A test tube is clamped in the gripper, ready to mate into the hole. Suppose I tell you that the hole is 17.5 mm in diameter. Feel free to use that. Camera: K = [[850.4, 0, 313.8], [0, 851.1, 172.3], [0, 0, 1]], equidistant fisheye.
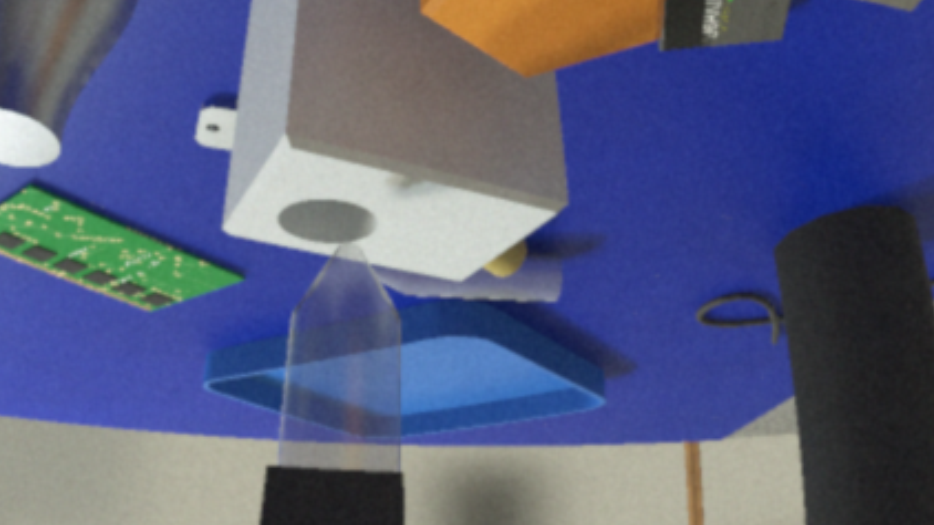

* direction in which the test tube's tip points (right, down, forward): [0.06, -0.67, 0.74]
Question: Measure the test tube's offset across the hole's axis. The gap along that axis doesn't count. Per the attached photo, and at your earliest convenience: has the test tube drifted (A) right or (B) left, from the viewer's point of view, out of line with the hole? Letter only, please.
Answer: A
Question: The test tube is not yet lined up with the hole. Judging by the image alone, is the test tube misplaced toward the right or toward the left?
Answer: Toward the right
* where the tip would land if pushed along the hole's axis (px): (351, 206)
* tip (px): (349, 251)
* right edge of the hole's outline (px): (378, 225)
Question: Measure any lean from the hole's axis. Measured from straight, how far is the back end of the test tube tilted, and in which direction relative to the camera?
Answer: 18°, toward the camera
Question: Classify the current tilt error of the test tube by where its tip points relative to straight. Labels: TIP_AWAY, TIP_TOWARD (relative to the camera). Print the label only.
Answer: TIP_AWAY
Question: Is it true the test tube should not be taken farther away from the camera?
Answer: No
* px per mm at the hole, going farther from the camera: 2.5
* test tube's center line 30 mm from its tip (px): (341, 409)
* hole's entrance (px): (327, 222)
